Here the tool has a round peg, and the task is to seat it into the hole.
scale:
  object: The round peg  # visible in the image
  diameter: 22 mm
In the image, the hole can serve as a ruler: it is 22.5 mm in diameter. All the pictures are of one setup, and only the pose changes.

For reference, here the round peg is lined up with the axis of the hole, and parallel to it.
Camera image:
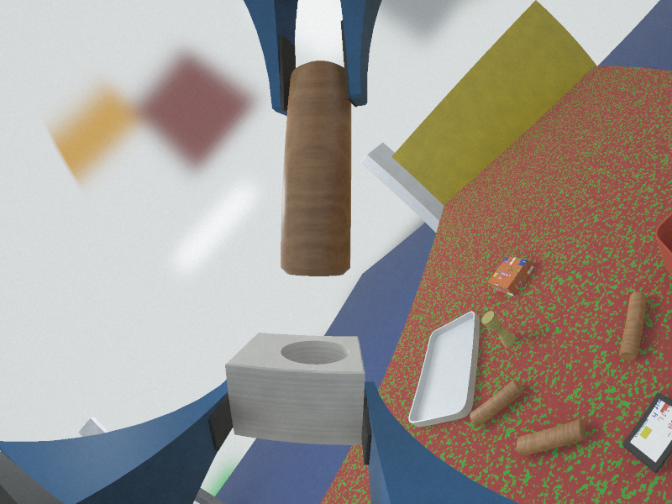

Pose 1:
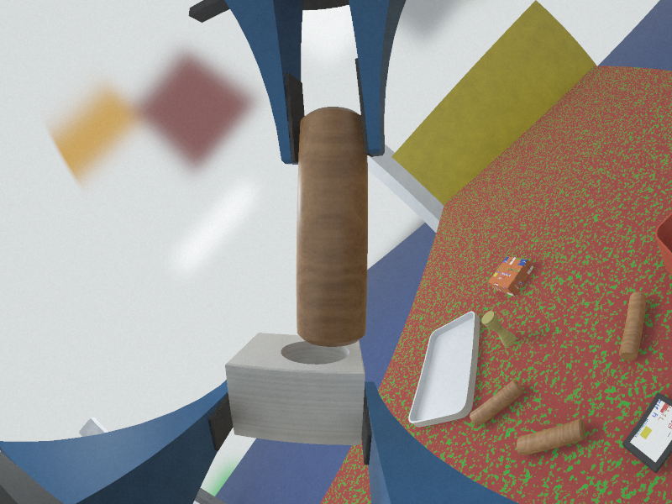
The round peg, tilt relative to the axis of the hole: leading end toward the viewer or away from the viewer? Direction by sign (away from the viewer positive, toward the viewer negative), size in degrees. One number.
1
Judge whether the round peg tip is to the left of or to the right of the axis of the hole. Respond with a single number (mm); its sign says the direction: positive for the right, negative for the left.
5.3
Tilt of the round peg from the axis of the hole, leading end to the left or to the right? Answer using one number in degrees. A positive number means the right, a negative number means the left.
0
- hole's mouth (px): (315, 351)

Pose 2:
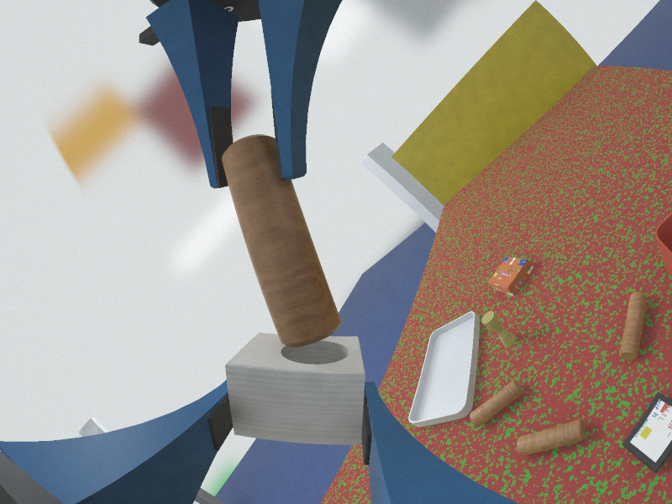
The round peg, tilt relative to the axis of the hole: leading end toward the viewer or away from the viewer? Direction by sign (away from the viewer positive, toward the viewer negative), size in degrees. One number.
-3
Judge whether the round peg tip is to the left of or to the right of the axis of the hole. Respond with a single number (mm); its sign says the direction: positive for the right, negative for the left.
-0.6
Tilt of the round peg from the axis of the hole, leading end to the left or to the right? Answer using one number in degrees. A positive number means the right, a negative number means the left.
20
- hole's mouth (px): (315, 351)

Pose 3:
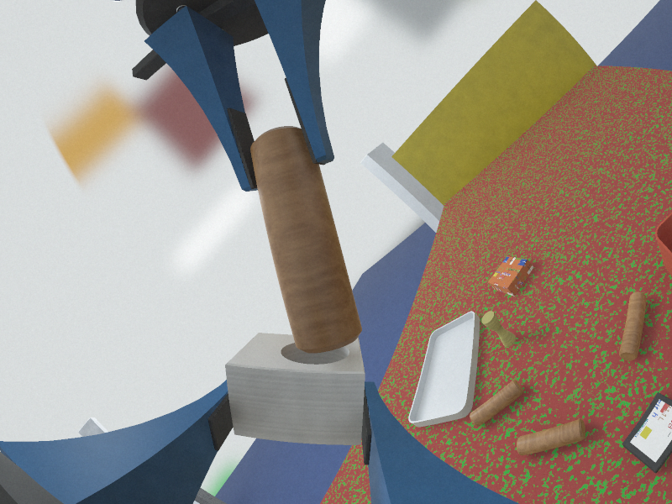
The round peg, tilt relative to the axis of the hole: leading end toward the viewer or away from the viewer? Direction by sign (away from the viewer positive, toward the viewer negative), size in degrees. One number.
-5
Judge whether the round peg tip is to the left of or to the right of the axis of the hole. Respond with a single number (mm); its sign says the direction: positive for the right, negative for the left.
5.0
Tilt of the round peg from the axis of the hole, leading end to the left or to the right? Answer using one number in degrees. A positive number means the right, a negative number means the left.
15
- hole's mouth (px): (315, 351)

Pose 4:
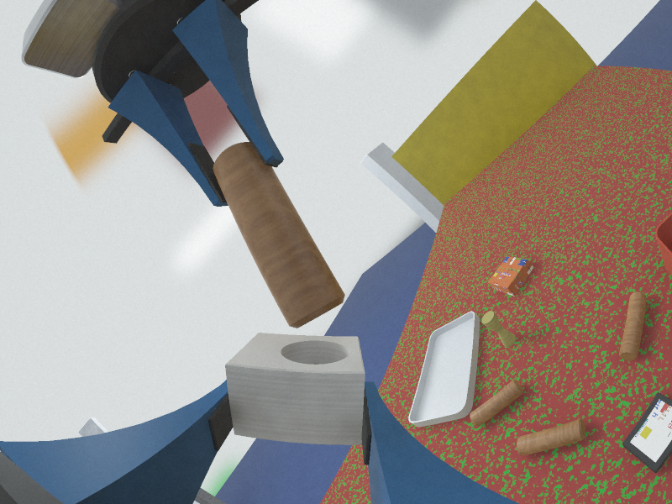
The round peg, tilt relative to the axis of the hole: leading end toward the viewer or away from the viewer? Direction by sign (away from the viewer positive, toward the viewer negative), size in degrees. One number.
-14
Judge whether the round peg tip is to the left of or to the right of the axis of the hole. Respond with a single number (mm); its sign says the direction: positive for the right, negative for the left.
1.7
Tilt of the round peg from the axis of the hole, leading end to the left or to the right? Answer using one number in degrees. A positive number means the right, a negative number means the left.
30
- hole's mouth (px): (315, 351)

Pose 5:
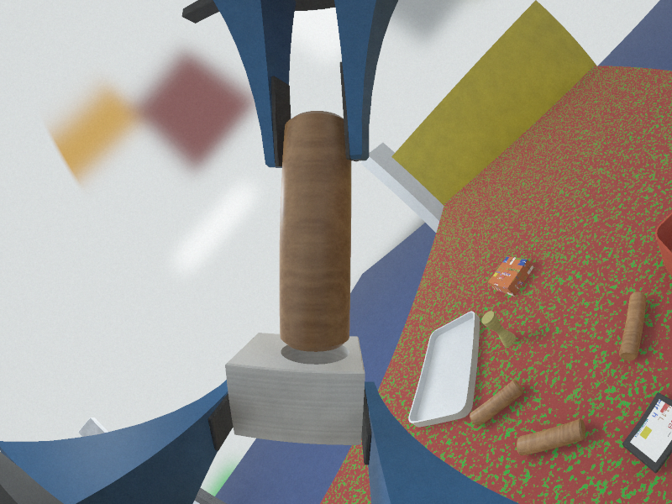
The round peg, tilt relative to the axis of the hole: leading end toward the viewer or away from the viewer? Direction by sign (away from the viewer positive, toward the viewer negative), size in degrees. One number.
0
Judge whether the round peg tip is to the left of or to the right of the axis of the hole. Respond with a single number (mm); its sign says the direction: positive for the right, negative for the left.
-0.1
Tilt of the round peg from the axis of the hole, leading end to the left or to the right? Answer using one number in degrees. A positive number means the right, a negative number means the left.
0
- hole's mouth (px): (315, 351)

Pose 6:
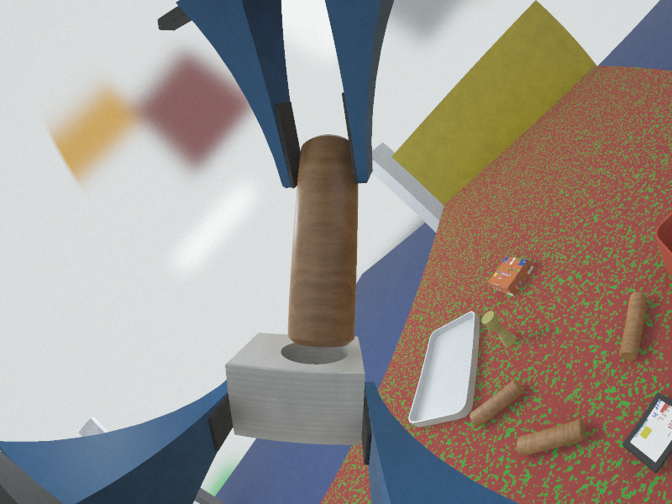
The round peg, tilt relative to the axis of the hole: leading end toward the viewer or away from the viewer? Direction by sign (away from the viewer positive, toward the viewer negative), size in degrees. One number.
-11
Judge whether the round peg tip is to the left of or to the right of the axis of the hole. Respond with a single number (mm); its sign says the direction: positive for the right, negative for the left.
1.9
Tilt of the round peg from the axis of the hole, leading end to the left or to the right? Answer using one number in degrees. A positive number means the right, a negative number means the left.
-2
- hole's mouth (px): (315, 351)

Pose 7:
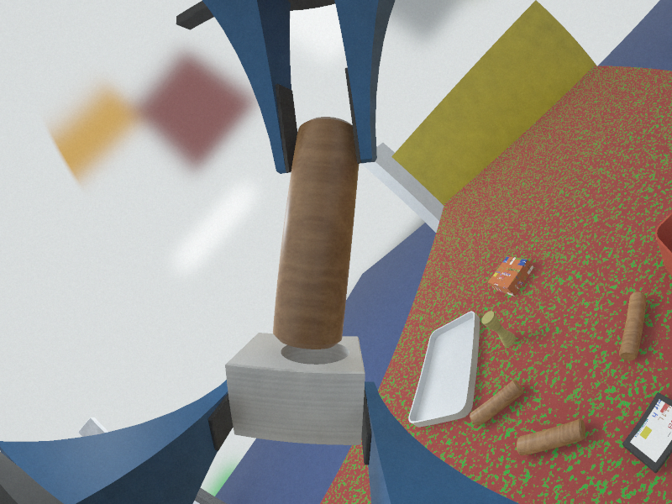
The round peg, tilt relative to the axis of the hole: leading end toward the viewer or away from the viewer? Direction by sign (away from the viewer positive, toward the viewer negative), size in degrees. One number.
-4
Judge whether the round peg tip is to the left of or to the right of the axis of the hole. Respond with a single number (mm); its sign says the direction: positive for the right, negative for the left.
-2.6
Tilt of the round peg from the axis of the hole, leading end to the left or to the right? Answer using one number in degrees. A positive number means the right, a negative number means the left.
-5
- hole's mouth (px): (315, 351)
